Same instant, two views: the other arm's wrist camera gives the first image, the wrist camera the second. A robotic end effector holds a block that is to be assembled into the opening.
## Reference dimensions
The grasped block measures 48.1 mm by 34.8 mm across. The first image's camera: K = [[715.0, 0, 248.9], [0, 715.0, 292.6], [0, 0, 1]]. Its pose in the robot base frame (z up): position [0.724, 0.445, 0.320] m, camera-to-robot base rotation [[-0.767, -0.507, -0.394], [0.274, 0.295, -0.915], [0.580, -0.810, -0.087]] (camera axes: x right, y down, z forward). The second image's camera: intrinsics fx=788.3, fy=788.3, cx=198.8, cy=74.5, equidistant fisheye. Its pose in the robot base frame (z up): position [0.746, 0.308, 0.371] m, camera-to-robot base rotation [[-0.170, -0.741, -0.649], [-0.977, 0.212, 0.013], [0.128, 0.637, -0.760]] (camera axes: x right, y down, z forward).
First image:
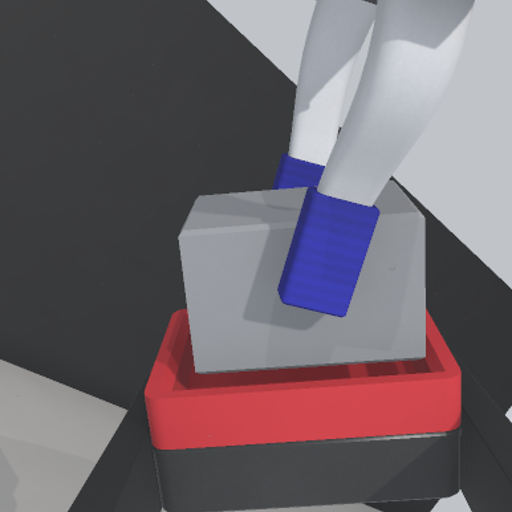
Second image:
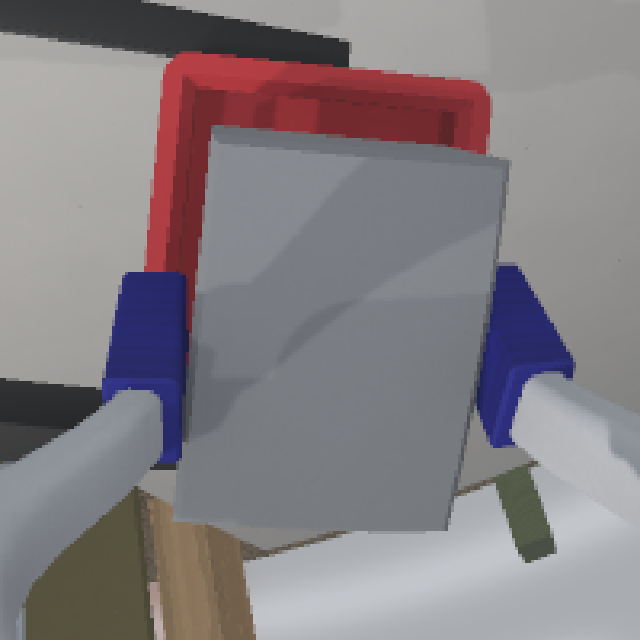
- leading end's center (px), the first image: (306, 336)
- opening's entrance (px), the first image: (296, 338)
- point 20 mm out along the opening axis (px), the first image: (290, 255)
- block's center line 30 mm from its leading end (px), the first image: (297, 209)
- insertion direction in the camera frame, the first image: [0.09, 0.94, 0.33]
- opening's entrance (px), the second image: (312, 276)
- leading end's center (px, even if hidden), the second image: (310, 291)
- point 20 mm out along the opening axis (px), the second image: (331, 310)
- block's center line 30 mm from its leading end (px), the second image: (340, 352)
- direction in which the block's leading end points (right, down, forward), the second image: [0.02, 0.03, 1.00]
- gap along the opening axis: 0 mm
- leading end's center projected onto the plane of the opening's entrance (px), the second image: (310, 290)
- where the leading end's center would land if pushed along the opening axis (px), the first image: (306, 337)
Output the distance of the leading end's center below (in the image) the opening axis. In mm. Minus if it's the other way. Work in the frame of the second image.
2
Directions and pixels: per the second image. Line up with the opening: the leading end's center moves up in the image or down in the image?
up
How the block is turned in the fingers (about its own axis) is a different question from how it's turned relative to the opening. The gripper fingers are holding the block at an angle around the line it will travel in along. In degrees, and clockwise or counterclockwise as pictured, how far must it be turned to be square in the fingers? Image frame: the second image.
6 degrees, counterclockwise
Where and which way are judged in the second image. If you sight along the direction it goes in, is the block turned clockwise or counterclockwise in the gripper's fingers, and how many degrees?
Clockwise, 6 degrees
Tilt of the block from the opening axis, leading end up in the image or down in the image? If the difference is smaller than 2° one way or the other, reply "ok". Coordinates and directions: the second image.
ok
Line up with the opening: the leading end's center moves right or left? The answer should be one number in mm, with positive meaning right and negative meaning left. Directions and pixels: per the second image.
0
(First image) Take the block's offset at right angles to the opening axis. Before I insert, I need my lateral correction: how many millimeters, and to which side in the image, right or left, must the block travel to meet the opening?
2 mm, left
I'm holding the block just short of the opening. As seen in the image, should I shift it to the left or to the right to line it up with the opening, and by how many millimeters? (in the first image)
To the left, 2 mm
